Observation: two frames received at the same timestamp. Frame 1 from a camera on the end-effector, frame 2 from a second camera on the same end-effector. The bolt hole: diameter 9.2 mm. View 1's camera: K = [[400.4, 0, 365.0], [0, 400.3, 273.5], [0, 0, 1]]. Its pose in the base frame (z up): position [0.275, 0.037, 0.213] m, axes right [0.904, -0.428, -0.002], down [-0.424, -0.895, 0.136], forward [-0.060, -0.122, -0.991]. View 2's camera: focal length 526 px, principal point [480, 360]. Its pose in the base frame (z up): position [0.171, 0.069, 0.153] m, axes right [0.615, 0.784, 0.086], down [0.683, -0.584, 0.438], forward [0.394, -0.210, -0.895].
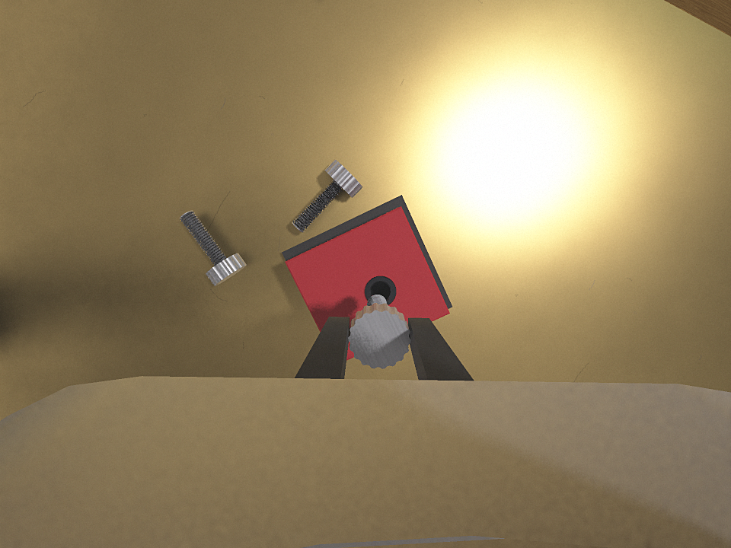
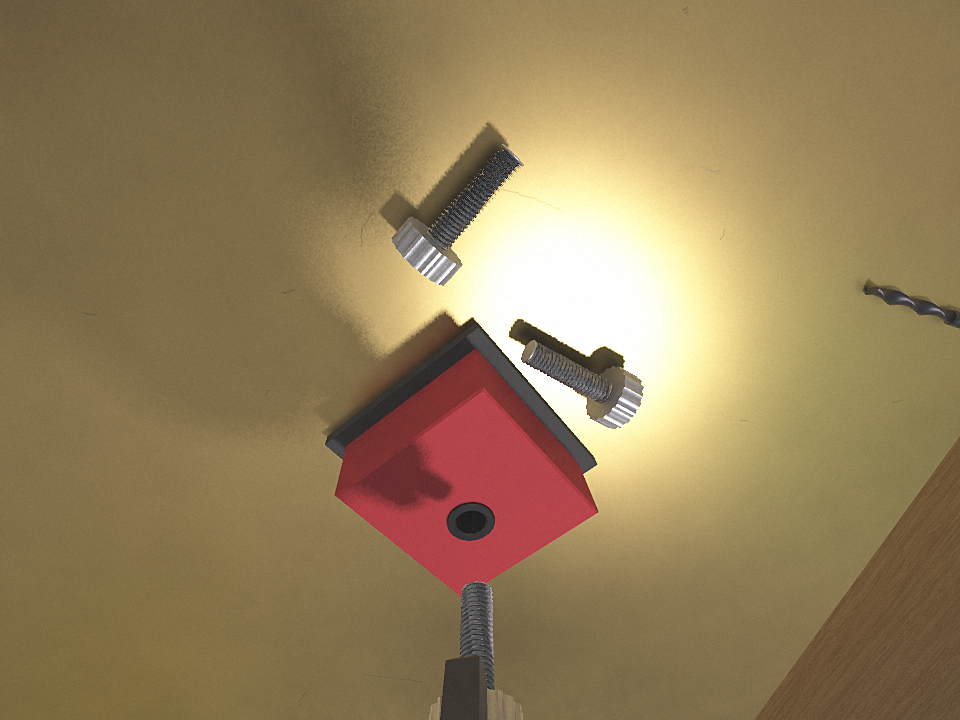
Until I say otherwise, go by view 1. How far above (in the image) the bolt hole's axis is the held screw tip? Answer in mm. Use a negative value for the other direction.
0.1

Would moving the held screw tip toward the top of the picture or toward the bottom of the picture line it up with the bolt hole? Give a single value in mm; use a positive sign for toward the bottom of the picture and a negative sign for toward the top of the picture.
0.1

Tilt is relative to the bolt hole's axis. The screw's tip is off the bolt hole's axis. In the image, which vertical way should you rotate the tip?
Down

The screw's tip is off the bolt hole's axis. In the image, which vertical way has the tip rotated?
Up

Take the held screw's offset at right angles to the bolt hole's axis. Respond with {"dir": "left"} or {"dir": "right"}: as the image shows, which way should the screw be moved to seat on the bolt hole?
{"dir": "right"}
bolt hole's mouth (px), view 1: [380, 291]
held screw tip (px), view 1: [376, 303]
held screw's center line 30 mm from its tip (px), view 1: [378, 331]
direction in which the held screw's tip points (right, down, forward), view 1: [0.01, -0.22, 0.98]
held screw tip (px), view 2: [476, 591]
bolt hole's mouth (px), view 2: [471, 523]
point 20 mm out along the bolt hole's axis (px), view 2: [476, 576]
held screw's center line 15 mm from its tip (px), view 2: [476, 645]
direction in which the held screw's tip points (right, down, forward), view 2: [0.00, -0.45, 0.89]
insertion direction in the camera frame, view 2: [-0.09, -0.44, 0.89]
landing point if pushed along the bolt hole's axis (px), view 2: [469, 517]
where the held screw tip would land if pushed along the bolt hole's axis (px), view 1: [375, 291]

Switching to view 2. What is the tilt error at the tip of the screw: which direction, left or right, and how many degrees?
Right, 5°

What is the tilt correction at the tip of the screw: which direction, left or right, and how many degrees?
Left, 5°
